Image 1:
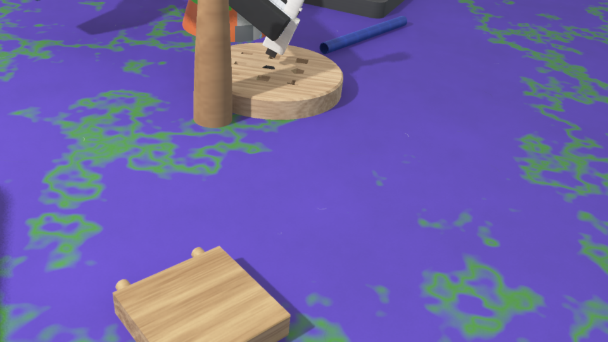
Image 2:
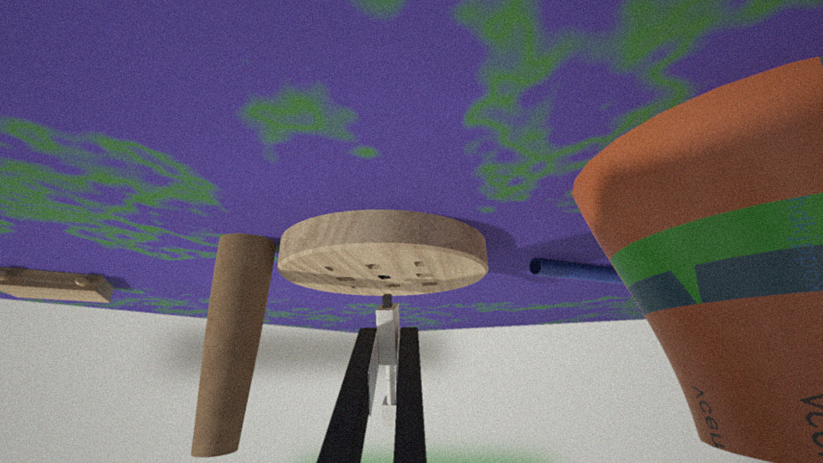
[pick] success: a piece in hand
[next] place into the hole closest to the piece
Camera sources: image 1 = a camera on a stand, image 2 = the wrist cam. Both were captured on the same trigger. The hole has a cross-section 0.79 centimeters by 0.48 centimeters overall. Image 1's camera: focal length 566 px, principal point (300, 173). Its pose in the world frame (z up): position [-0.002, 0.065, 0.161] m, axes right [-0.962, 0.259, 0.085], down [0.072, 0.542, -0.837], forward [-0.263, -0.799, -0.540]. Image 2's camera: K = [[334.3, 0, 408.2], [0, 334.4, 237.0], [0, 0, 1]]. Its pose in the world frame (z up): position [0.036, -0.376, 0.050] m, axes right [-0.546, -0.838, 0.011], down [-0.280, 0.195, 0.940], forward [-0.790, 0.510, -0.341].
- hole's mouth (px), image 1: (269, 67)
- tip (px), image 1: (270, 54)
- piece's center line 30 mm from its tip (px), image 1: (289, 15)
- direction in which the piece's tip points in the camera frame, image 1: [-0.42, 0.72, 0.56]
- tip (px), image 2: (387, 294)
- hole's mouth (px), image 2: (384, 277)
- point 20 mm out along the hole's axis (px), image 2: (384, 320)
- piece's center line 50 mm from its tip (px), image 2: (391, 402)
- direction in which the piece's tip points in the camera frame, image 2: [-0.04, -1.00, -0.01]
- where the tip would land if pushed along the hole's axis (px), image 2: (387, 277)
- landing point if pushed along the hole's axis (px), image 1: (269, 66)
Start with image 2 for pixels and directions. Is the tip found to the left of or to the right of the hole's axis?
right
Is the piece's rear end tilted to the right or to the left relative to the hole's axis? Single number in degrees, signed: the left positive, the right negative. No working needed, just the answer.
-3
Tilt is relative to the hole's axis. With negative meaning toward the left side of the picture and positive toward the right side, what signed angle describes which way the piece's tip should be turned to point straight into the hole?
+3°
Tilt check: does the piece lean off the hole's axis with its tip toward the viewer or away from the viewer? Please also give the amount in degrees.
toward, 20 deg
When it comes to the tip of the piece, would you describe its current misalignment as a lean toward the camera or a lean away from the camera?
Toward
